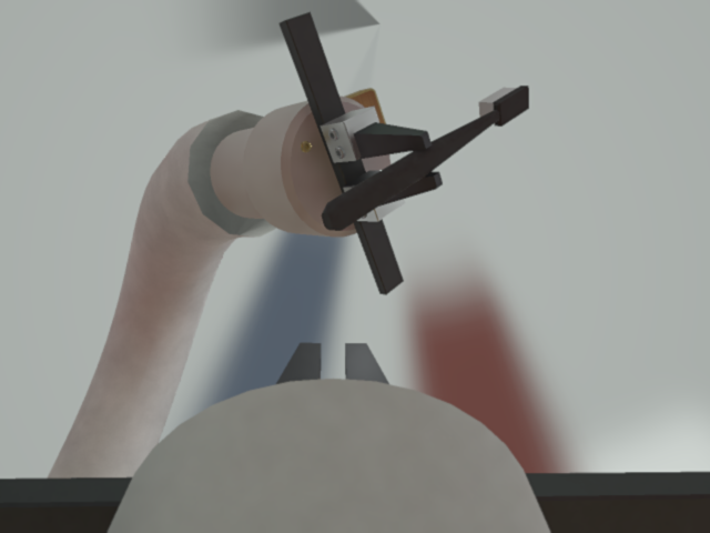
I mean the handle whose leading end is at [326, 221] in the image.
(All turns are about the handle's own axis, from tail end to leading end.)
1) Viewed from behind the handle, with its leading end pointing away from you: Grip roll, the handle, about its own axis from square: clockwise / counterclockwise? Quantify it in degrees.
counterclockwise, 12 degrees
